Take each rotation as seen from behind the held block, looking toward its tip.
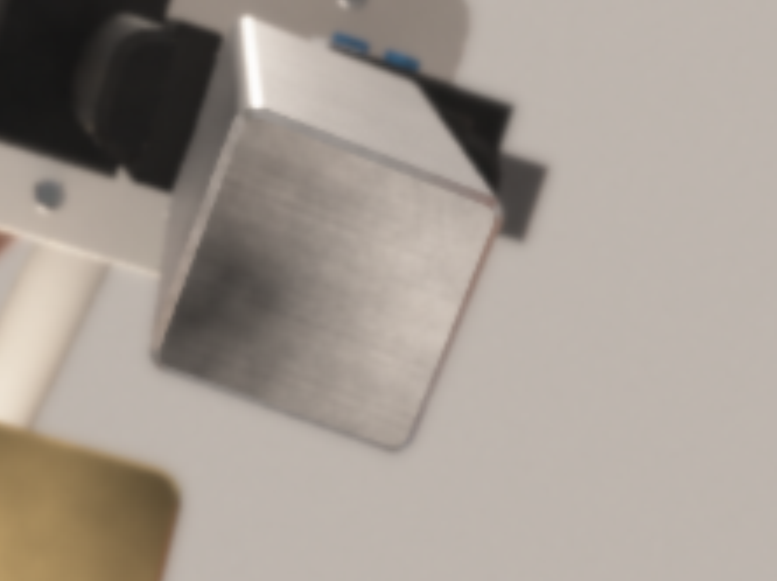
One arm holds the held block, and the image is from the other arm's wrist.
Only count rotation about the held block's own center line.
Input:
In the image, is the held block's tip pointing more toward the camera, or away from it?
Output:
Toward

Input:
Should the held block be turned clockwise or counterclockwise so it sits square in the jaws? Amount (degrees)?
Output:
Clockwise, 2°
